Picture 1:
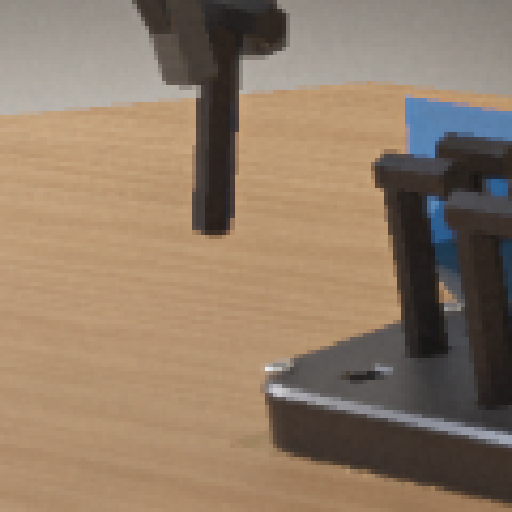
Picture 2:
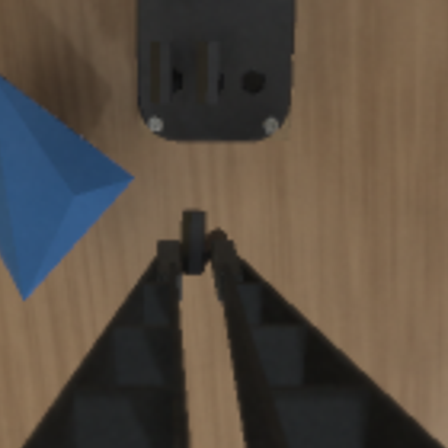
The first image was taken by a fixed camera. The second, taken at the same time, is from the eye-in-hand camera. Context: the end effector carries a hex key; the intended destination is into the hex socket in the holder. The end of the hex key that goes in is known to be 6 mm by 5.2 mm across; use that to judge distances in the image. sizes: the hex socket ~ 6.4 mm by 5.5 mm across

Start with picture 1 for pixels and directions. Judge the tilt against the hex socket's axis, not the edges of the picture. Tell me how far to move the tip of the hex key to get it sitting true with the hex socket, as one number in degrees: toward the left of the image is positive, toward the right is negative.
-12°
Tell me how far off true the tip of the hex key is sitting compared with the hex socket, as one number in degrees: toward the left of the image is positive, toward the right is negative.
12°
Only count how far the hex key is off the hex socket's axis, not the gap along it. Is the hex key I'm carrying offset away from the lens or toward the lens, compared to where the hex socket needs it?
It's offset away from the lens.
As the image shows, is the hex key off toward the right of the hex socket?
No
